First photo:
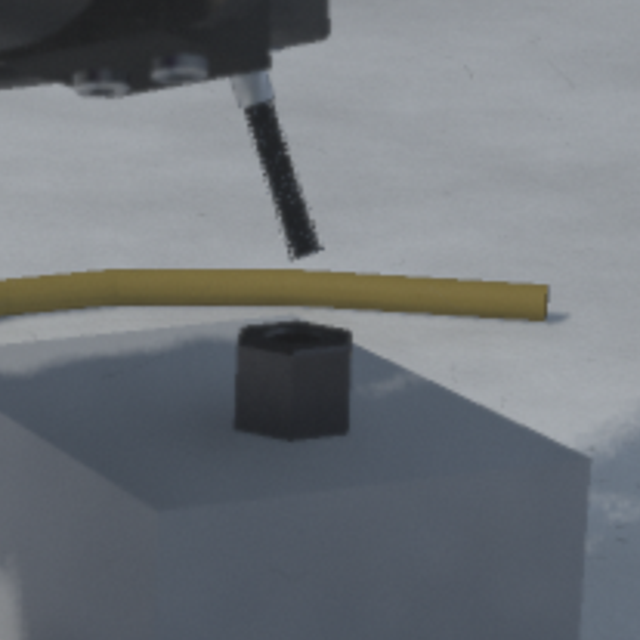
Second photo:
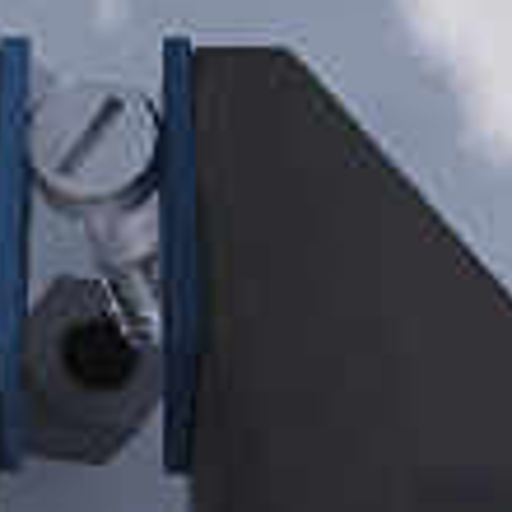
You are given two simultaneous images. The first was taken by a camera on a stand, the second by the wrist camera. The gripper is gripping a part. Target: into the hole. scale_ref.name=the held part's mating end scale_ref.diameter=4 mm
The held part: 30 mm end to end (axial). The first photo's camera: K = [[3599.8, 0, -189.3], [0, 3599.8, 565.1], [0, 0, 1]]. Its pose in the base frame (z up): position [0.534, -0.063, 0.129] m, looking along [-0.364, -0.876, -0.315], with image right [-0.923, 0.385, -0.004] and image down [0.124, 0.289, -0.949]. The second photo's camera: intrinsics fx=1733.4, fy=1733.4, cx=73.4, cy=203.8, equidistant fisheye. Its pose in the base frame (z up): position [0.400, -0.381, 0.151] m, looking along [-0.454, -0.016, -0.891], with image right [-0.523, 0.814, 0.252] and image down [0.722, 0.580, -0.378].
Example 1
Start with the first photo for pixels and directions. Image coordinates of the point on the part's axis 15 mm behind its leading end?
[261, 115]

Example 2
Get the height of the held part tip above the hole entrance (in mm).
8.6 mm

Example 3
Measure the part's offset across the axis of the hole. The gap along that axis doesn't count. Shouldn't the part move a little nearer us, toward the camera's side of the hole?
No

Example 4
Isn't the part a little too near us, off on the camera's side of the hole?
Yes

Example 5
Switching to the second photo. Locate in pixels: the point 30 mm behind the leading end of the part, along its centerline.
[91, 139]

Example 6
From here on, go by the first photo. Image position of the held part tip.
[306, 255]

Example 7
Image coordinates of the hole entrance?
[295, 335]

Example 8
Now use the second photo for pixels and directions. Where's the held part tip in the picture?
[147, 321]

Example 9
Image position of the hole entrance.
[98, 352]

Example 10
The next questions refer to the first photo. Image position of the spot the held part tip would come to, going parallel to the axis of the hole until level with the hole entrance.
[303, 337]

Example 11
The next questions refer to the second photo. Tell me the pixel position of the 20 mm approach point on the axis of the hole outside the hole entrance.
[183, 257]

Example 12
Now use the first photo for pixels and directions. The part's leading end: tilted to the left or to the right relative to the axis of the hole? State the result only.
right

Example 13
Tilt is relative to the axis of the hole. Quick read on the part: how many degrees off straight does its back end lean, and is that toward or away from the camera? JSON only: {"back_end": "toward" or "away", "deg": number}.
{"back_end": "away", "deg": 10.4}

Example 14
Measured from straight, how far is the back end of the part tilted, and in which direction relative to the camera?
10.4°, away from the camera

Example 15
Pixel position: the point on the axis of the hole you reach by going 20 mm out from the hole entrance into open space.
[302, 143]

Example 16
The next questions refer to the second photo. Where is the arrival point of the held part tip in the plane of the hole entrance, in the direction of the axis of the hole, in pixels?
[113, 358]

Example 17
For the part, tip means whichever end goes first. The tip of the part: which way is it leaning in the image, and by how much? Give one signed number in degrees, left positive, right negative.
-22.5°

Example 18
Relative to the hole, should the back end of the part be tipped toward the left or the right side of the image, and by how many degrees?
Toward the right side, 22.5 degrees

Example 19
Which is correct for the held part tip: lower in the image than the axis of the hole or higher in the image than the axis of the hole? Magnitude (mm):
lower, 0.4 mm
